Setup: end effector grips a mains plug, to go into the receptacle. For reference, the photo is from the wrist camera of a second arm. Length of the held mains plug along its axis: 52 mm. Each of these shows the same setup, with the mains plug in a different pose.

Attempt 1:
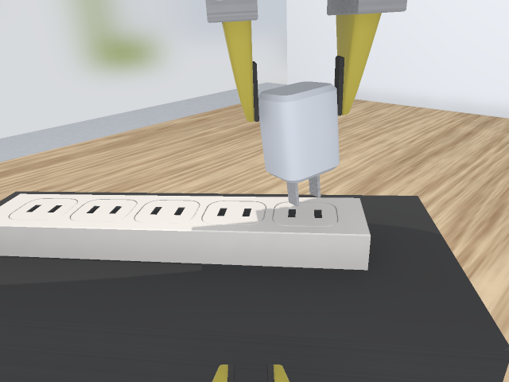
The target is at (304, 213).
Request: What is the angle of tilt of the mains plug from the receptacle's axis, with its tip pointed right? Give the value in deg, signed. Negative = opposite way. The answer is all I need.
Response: 4

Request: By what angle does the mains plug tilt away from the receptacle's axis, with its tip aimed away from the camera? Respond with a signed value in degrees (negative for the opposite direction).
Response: 0

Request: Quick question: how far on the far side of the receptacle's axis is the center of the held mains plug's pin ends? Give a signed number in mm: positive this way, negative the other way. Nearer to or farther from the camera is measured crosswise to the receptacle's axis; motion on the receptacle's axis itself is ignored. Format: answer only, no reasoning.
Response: -4.8

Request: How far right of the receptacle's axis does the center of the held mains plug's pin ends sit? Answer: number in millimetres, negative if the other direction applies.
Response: -0.1

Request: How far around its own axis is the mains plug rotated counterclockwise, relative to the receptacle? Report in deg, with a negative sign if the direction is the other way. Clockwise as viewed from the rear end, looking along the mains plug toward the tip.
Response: 39

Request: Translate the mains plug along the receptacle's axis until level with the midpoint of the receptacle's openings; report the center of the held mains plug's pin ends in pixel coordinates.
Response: (304, 218)

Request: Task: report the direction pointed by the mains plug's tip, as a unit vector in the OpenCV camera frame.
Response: [0.13, 0.91, 0.39]

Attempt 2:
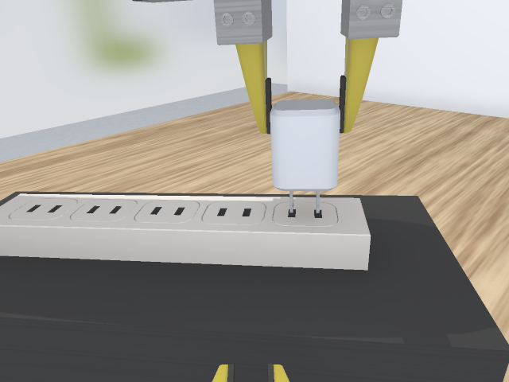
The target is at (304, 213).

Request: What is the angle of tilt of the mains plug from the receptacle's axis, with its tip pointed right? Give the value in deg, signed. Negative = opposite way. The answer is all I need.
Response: 0

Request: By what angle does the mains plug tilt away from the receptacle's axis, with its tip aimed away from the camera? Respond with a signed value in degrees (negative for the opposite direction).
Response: 0

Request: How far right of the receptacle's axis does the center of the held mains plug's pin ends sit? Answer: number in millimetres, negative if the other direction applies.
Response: -0.2

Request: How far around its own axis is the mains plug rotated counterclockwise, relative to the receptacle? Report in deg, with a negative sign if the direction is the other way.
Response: 0

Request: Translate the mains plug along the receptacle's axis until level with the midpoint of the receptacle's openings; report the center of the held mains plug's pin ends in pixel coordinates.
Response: (304, 213)

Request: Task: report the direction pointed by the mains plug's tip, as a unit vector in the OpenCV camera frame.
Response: [0.06, 0.91, 0.41]

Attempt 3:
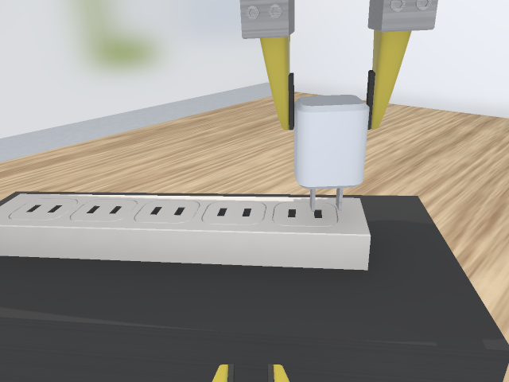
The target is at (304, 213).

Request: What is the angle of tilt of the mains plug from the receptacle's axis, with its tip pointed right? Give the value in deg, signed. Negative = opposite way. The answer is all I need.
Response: -1

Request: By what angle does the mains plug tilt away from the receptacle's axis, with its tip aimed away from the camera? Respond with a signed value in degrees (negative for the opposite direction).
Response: 0

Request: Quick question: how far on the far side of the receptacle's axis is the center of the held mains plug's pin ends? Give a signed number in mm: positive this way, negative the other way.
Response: -0.8

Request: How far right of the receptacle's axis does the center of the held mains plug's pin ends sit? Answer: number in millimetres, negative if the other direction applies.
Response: 9.8

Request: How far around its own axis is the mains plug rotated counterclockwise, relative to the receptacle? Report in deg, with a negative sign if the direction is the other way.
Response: 8

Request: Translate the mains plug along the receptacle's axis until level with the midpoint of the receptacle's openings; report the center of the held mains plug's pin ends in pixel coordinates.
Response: (325, 214)

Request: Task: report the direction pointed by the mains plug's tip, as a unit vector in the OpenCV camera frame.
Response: [0.04, 0.91, 0.41]

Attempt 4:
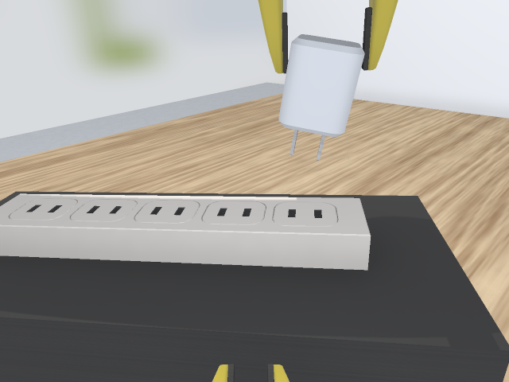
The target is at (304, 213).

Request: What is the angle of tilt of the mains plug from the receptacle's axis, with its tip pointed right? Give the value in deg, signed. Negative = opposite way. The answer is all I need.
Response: -11

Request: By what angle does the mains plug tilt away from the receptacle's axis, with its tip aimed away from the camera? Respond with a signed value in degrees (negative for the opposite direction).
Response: 3

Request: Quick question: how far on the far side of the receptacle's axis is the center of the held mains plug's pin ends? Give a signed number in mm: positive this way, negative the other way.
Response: 6.0

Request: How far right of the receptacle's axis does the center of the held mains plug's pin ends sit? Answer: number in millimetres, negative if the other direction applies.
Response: -0.2

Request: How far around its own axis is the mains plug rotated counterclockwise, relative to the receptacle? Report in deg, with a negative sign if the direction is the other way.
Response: -5

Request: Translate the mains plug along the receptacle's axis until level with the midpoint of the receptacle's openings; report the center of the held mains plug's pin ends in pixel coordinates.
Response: (304, 207)

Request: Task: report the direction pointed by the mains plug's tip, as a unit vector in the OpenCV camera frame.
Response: [-0.12, 0.87, 0.47]

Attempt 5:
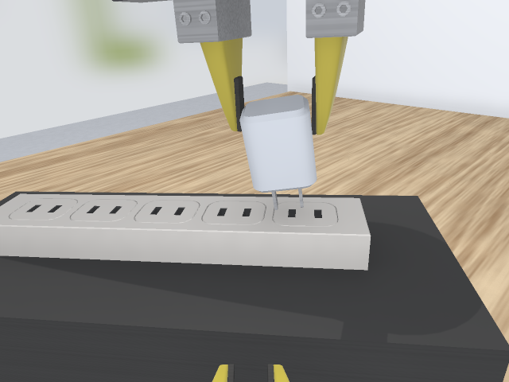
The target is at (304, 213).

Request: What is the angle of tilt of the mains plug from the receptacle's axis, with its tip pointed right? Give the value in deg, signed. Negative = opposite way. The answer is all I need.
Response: 6

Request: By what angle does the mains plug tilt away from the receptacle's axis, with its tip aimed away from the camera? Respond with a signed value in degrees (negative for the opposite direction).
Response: 7

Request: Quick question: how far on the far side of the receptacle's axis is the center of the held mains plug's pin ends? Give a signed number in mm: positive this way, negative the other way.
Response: 1.9

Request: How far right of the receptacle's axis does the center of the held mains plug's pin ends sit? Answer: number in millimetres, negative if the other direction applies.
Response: -7.8

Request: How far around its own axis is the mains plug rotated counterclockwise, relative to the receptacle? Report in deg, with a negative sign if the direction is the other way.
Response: 3

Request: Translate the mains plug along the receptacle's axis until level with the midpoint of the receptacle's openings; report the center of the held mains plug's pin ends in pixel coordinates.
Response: (289, 211)

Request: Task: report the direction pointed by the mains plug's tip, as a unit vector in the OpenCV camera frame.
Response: [0.18, 0.85, 0.49]

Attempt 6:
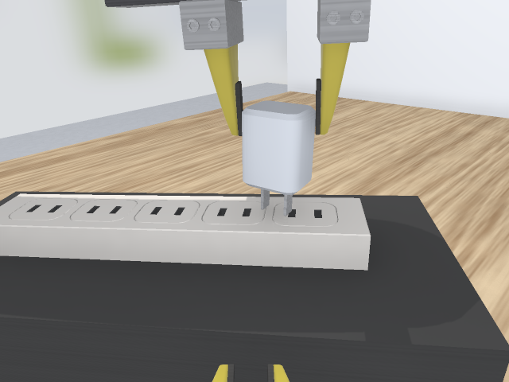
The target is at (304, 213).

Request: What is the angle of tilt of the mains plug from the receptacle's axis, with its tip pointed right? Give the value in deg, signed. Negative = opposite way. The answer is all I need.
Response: -3

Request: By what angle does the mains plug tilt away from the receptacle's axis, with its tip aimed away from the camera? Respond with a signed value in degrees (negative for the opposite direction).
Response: 0

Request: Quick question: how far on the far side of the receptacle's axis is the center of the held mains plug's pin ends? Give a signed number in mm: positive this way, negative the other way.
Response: 2.2

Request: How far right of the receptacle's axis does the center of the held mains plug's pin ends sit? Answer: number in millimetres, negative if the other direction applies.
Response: -14.2

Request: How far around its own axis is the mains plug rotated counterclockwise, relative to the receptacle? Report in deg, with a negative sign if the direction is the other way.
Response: -23

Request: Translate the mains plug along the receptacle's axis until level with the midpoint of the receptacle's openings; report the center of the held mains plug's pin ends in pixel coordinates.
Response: (276, 211)

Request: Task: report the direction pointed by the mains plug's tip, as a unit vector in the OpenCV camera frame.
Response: [0.00, 0.91, 0.41]

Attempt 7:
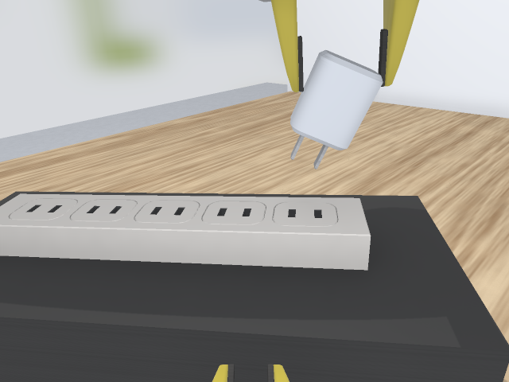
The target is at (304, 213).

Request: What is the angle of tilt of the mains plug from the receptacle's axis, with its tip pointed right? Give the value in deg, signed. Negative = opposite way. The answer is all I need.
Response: -24

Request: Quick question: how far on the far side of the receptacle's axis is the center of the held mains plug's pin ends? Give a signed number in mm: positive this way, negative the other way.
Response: 14.6

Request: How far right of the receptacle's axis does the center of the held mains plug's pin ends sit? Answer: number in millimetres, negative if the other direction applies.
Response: -0.9

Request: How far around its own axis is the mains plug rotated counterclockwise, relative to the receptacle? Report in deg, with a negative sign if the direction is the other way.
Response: 2

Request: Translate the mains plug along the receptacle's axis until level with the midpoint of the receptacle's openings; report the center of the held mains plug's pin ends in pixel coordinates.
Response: (303, 200)

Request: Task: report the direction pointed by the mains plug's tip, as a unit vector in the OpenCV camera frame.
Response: [-0.36, 0.83, 0.43]

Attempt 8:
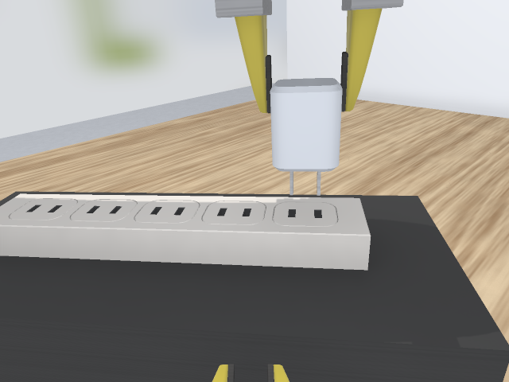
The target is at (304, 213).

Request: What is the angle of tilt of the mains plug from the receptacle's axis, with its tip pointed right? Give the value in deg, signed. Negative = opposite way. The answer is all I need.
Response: 0

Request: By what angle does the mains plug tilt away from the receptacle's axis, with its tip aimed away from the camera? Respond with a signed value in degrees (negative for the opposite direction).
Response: 0

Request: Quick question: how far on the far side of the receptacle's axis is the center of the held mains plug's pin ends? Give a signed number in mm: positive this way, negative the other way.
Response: 0.0

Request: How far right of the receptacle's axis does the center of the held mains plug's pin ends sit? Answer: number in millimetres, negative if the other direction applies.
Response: 0.0

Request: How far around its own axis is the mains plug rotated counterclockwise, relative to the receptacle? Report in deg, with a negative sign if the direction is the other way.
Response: 0

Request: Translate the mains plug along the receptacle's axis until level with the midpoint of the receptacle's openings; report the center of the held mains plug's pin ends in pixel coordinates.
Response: (304, 213)

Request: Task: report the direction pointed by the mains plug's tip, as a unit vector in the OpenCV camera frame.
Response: [0.05, 0.91, 0.41]
